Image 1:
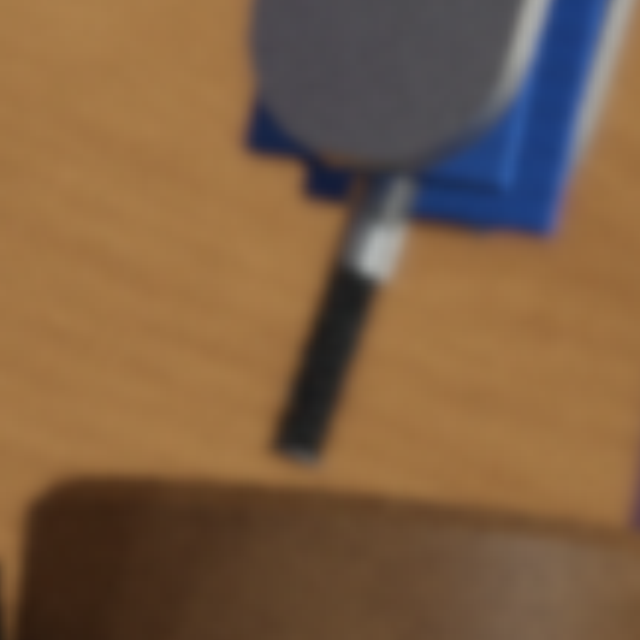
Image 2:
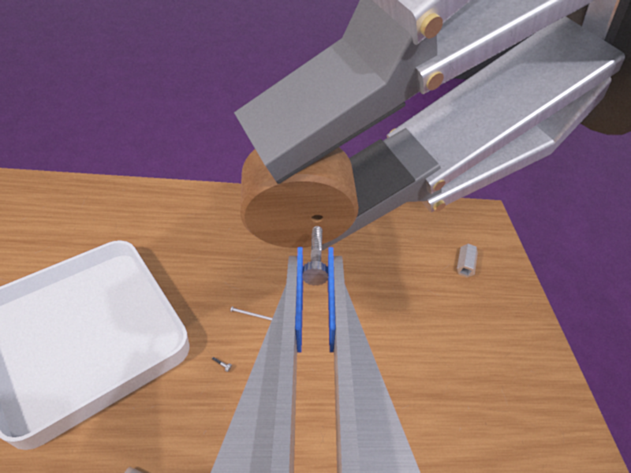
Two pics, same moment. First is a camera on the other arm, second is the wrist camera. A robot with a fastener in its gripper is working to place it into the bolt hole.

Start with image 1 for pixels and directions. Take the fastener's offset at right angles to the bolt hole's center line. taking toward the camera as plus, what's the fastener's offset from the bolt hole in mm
-1.1 mm
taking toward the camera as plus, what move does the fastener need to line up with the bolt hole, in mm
+1.1 mm
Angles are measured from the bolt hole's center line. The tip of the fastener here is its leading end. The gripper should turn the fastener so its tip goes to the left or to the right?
So the tip goes to the right.
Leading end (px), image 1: (292, 459)
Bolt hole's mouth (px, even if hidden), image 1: (345, 508)
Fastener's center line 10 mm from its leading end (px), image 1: (362, 256)
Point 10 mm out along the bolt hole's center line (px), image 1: (368, 291)
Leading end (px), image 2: (317, 229)
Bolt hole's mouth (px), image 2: (317, 218)
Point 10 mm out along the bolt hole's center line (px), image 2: (319, 247)
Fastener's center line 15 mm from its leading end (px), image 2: (315, 268)
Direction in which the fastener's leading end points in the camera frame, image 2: [0.04, -0.70, 0.72]
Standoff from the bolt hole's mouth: 2.0 mm
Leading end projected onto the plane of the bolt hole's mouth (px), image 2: (316, 224)
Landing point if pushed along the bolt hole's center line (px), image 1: (287, 503)
